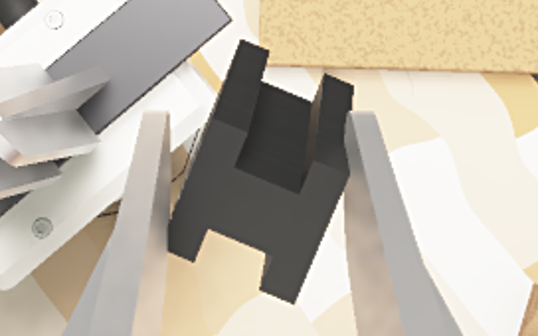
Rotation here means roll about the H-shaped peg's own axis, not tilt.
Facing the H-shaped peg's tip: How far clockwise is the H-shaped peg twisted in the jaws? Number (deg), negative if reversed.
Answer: -21
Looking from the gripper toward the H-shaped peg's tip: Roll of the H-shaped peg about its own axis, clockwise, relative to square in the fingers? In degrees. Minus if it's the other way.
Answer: +21
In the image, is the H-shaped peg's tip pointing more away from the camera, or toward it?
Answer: away
